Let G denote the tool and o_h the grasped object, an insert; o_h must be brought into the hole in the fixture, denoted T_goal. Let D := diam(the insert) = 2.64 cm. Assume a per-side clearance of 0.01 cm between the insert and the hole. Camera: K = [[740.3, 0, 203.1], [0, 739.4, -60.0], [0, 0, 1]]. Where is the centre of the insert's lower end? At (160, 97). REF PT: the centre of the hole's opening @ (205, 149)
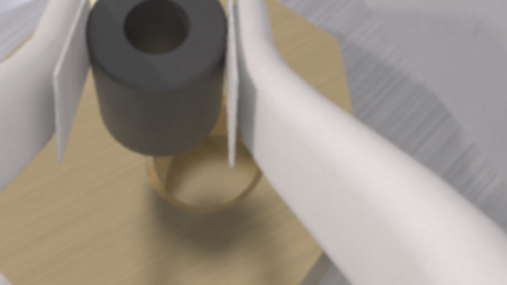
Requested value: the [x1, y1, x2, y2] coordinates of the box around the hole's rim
[151, 99, 259, 203]
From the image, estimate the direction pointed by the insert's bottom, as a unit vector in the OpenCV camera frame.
[-0.02, 0.63, 0.78]
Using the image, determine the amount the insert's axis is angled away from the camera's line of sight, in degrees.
27
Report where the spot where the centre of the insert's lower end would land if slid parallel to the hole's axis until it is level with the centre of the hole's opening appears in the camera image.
(178, 151)
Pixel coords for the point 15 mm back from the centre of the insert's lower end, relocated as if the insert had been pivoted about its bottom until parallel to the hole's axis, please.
(149, 64)
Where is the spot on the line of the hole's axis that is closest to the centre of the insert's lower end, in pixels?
(191, 95)
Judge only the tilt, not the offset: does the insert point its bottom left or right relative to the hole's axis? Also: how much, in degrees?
7° left
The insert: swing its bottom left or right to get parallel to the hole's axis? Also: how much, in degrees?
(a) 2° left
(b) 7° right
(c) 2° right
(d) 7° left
b
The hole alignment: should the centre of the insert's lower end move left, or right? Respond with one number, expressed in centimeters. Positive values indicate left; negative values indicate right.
-0.64
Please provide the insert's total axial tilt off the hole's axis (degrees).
7
